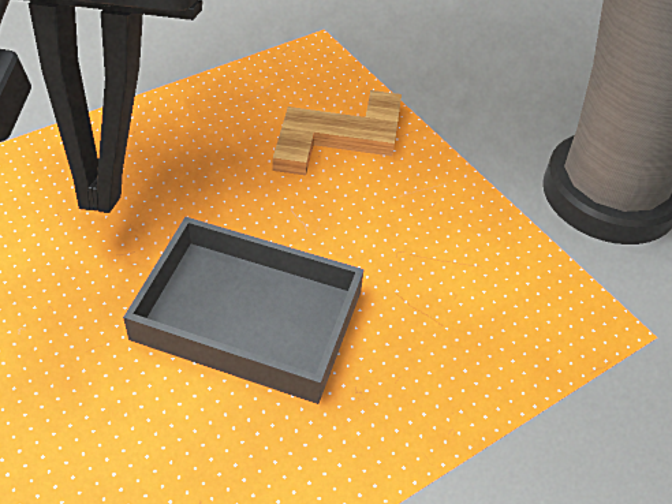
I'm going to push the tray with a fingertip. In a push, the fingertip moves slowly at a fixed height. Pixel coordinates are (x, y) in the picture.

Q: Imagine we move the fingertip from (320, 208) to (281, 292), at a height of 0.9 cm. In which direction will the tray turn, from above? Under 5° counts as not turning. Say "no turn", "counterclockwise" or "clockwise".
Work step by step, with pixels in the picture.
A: In the picture, it goes mostly down.
The center of mass is at (247, 308).
The push's line passes right of the center of mass.
Pushing down, right of the center of mass, turns it clockwise.
Answer: clockwise
